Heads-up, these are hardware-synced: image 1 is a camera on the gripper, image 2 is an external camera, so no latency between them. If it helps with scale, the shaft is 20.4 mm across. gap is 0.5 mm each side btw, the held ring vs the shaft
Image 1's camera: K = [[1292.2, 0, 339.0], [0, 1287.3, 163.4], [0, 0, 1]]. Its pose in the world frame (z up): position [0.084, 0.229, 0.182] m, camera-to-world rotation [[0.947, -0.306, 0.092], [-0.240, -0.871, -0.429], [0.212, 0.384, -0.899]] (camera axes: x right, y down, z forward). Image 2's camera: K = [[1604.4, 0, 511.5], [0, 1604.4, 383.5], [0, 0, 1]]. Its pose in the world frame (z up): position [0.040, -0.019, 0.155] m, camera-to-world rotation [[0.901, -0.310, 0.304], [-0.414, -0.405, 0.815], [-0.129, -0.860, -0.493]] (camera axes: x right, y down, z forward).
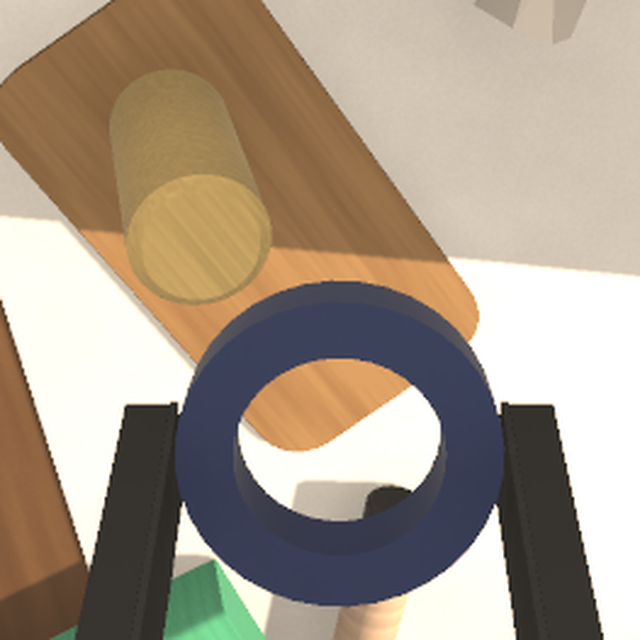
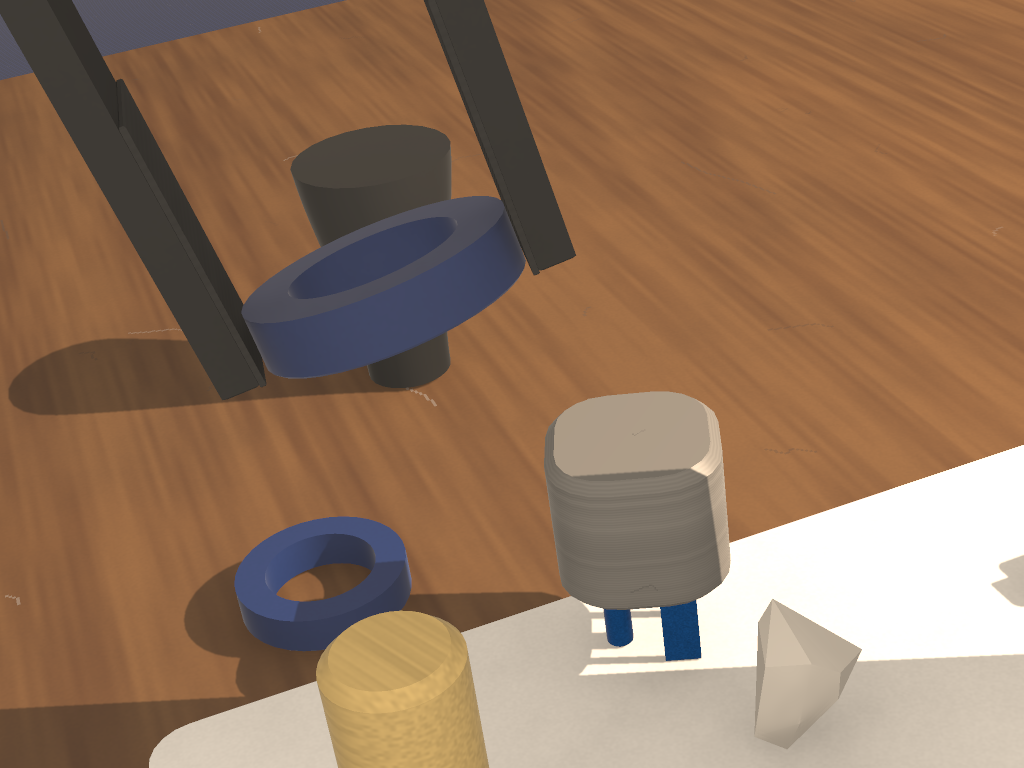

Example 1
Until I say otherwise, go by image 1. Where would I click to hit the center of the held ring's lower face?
(339, 428)

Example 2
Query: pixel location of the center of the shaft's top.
(201, 247)

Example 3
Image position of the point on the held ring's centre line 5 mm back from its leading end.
(339, 449)

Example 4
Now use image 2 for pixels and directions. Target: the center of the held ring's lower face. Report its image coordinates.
(396, 311)

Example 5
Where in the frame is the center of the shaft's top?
(389, 649)

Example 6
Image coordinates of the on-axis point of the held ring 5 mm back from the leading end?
(379, 273)

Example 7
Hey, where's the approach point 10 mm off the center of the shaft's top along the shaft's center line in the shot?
(376, 589)

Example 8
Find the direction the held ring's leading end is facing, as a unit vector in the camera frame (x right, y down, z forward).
[0.36, 0.87, 0.33]

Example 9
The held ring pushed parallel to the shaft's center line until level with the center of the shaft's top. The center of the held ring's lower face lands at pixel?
(455, 629)

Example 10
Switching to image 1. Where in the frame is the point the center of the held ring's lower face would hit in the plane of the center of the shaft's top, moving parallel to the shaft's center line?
(266, 233)

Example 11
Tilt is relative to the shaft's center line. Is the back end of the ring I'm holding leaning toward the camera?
Yes.

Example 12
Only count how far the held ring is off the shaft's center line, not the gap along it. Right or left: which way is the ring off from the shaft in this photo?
It's off to the right.

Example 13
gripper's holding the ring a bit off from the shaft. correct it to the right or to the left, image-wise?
to the left
